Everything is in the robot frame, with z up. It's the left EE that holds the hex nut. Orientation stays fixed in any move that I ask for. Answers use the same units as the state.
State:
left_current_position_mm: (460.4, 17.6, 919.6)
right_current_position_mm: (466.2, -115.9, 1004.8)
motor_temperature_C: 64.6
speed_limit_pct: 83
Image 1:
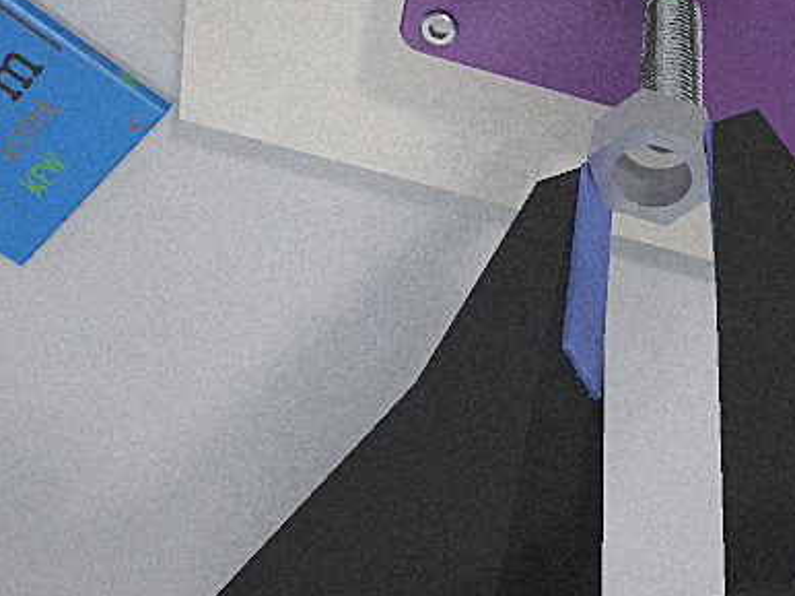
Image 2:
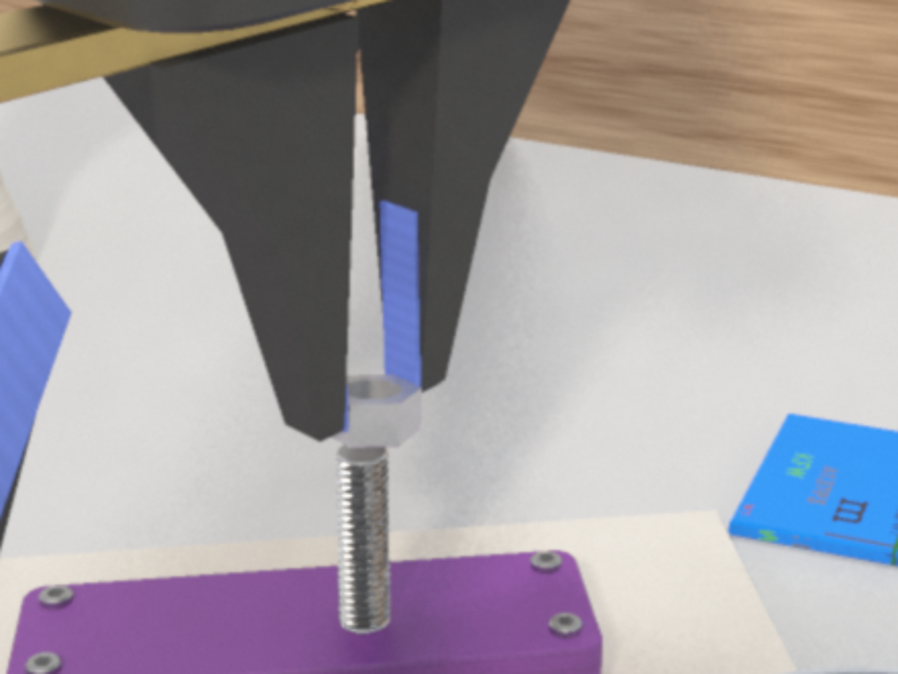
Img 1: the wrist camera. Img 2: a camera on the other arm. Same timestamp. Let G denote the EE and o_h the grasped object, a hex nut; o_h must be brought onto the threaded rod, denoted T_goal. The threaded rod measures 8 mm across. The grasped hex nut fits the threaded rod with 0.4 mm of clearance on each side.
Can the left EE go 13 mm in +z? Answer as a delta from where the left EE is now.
(0.0, 0.0, 13.0)

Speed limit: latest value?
83%
